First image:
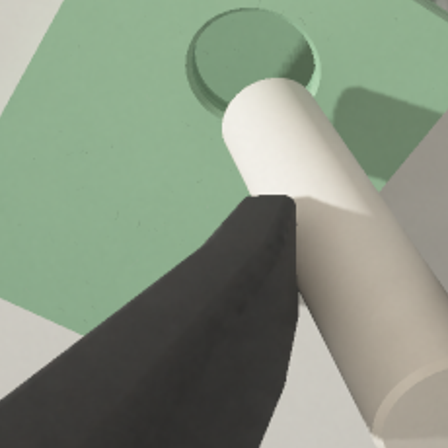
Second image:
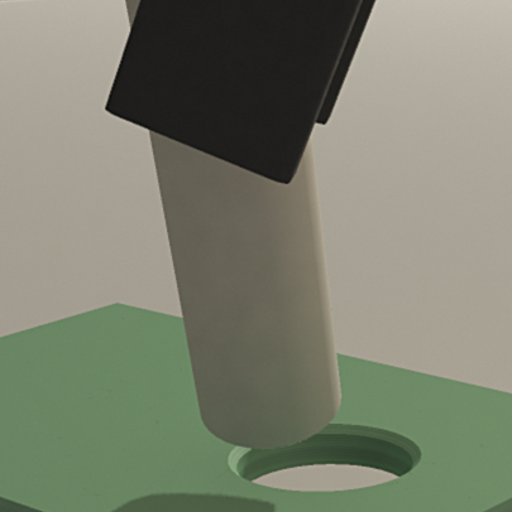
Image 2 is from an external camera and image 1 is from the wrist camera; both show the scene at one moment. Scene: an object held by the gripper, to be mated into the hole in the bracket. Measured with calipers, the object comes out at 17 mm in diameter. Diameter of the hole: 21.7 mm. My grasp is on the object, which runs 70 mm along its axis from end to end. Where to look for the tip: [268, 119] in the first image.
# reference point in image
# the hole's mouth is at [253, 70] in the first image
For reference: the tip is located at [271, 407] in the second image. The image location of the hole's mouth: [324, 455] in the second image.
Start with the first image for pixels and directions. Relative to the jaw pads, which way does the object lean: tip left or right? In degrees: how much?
21° left
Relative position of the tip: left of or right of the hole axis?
right
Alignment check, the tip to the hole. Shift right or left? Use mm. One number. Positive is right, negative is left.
-4.0
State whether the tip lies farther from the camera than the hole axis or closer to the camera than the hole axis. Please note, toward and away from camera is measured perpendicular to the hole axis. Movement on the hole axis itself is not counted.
farther
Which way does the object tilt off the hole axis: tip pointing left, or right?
left
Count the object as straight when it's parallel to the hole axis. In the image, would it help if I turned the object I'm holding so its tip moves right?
Yes
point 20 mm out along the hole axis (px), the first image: [242, 128]
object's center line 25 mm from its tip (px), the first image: [316, 200]
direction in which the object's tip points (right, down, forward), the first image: [-0.35, -0.52, 0.78]
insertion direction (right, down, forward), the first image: [0.00, -0.54, 0.84]
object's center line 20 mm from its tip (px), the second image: [251, 270]
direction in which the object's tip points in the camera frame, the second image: [0.08, 0.75, 0.65]
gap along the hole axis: 7.2 mm
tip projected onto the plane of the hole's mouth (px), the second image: [273, 463]
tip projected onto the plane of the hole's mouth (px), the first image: [271, 99]
